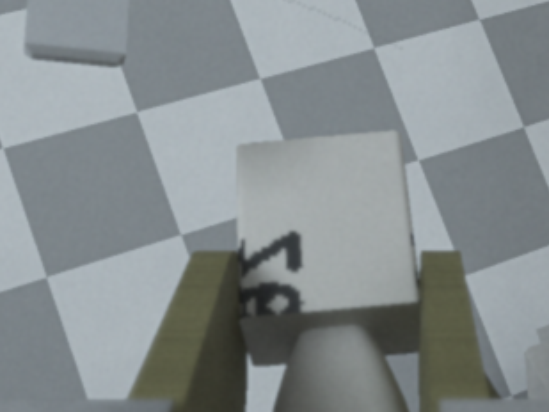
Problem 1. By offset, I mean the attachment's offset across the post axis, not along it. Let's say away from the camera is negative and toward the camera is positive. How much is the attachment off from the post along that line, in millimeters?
-18.4 mm

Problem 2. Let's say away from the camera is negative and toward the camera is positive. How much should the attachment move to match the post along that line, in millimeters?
+18.4 mm

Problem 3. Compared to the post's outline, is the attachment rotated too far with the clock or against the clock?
against

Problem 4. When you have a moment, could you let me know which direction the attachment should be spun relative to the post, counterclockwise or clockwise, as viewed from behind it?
Clockwise

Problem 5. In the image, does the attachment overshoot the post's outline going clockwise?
No.

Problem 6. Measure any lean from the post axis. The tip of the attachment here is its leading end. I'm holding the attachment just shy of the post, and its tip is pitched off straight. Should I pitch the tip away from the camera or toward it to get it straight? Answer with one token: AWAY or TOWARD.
TOWARD

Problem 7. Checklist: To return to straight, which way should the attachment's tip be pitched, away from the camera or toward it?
The tip should be pitched 17.7° toward the camera.

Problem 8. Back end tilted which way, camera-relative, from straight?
Toward the camera.

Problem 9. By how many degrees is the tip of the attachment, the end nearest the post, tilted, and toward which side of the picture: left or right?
2.1° to the left

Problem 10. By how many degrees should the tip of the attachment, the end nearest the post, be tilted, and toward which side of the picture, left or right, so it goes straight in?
2.1° to the right

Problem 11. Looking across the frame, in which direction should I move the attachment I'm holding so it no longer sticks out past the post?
To the left.
